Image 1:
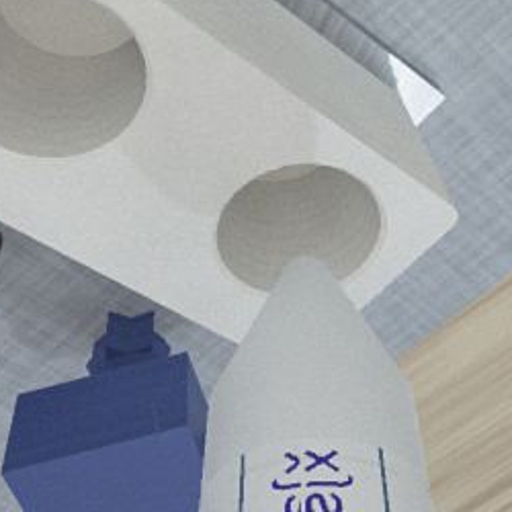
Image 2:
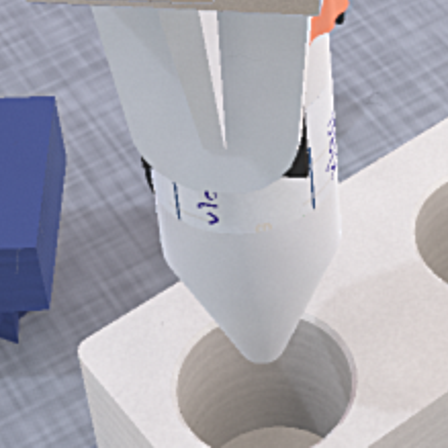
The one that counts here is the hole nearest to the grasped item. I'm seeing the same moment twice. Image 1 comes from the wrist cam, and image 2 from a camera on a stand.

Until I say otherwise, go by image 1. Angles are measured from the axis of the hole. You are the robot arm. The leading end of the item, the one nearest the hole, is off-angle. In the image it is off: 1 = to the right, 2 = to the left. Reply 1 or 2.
1
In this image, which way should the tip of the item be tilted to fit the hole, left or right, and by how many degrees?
Left, 6.8 degrees
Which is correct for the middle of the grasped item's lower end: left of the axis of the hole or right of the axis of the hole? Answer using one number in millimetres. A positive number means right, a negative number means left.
-0.2
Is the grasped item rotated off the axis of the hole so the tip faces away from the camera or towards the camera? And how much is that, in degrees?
0.9° towards
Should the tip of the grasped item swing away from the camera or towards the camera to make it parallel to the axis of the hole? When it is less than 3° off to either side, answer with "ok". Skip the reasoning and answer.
ok
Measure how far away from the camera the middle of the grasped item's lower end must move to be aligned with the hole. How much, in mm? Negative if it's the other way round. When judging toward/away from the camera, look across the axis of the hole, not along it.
0.4
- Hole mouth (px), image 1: x=300, y=235
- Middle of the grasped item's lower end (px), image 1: x=306, y=271
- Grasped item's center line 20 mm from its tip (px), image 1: x=310, y=381
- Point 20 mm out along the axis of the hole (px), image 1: x=318, y=328
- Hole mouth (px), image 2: x=263, y=381
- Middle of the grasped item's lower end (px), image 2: x=262, y=347
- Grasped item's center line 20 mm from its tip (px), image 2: x=253, y=255
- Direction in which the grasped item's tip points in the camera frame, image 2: [0.06, 0.82, 0.57]
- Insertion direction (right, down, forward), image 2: [0.04, 0.74, 0.67]
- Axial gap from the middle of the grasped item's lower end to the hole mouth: 8.7 mm
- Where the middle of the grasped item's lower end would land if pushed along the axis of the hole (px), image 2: x=266, y=380
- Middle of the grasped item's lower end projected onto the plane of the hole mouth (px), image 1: x=298, y=234
